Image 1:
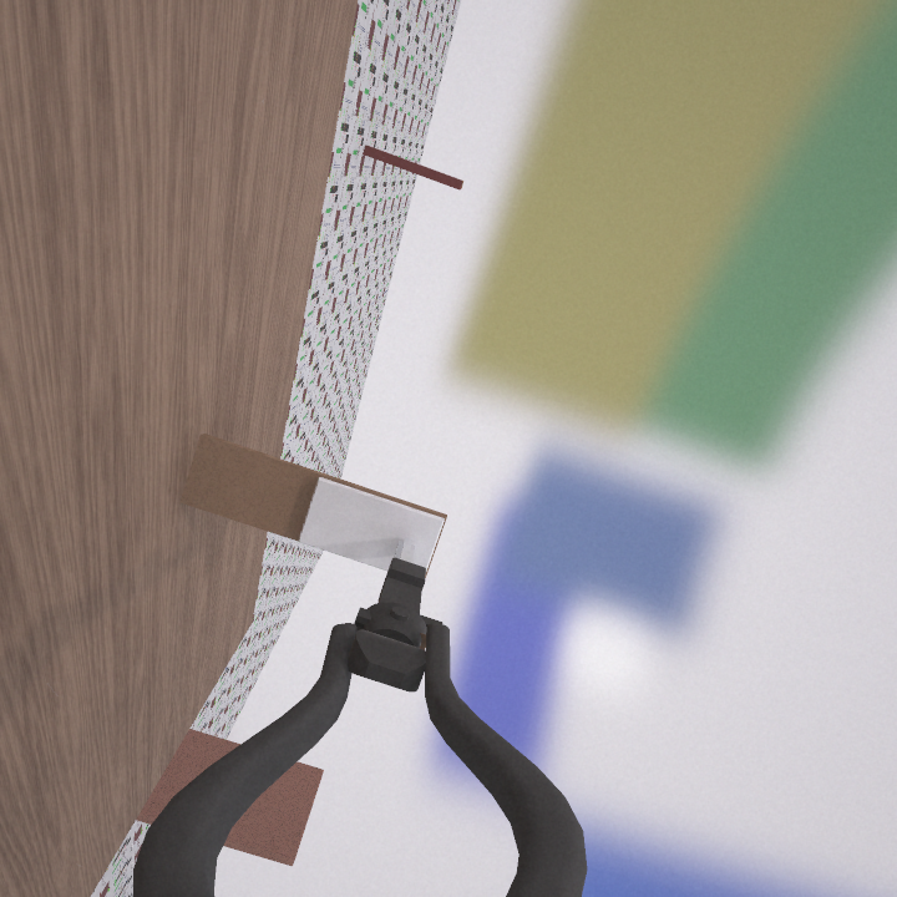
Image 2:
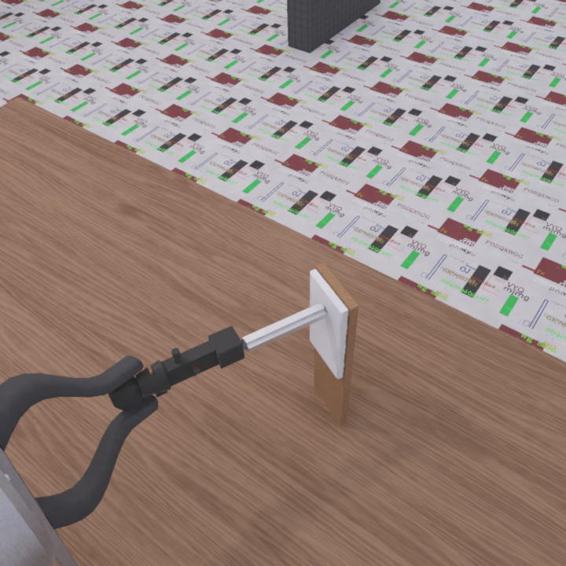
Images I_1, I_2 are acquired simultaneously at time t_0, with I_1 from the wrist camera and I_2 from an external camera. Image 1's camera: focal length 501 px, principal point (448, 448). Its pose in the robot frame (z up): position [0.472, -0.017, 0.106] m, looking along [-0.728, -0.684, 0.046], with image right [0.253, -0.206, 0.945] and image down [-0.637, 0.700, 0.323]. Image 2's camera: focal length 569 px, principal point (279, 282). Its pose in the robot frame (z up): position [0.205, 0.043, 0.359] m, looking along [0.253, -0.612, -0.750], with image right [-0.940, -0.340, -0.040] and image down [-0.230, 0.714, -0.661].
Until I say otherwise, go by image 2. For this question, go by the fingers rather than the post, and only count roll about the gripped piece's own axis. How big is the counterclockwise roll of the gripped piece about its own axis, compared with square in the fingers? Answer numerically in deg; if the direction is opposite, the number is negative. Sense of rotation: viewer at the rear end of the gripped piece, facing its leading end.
-19

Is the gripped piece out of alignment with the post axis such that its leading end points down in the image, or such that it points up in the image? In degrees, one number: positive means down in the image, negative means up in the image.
0
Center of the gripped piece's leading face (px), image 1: (404, 578)
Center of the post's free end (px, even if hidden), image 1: (397, 582)
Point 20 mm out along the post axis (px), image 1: (392, 602)
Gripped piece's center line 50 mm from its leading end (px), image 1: (391, 638)
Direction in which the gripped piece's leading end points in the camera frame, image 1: [-0.02, -0.09, 1.00]
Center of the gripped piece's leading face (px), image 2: (238, 341)
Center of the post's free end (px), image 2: (242, 346)
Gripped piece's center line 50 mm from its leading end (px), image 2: (148, 382)
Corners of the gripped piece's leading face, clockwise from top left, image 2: (231, 324), (243, 343), (245, 358), (234, 339)
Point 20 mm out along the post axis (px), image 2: (207, 362)
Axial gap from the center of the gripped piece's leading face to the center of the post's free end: 0.9 mm
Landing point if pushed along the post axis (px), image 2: (240, 341)
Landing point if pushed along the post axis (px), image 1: (404, 577)
